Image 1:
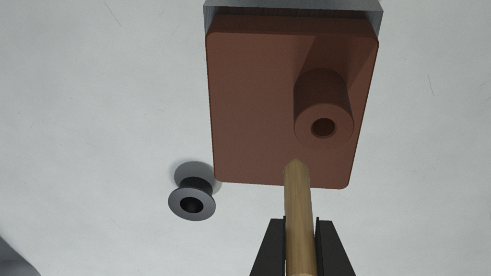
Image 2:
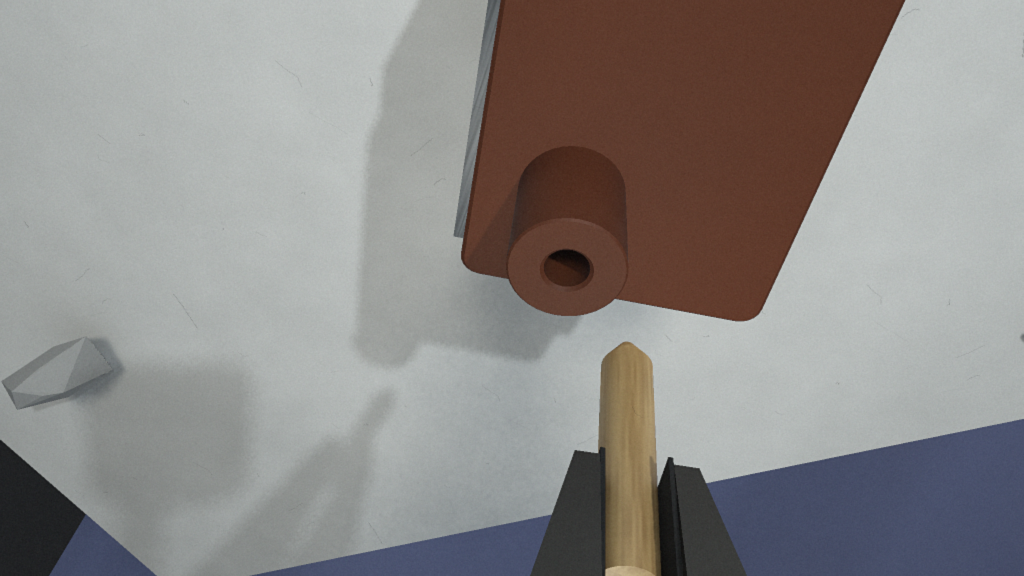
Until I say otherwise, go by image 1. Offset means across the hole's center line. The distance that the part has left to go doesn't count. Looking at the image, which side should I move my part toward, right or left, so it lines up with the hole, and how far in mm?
Right, 10.3 mm

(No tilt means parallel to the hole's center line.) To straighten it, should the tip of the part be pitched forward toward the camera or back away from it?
The tip should be pitched back away from the camera.
